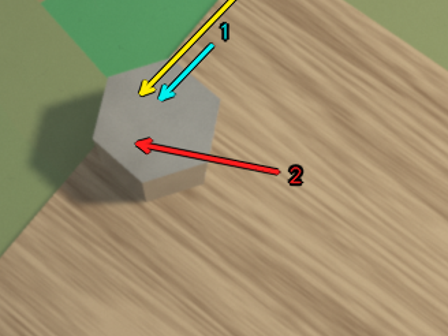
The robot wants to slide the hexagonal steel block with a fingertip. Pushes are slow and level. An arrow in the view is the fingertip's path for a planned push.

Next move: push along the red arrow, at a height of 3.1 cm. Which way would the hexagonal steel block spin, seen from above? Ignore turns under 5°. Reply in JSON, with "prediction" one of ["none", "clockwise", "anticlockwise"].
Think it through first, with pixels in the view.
The push goes from (277, 172) to (138, 143).
In the view, it goes mostly left.
The center of mass is at (158, 133). Projected to the push's height, it's at (157, 124).
The push's line passes below the center of mass.
Pushing left, below the center of mass, turns it clockwise.
Answer: {"prediction": "clockwise"}
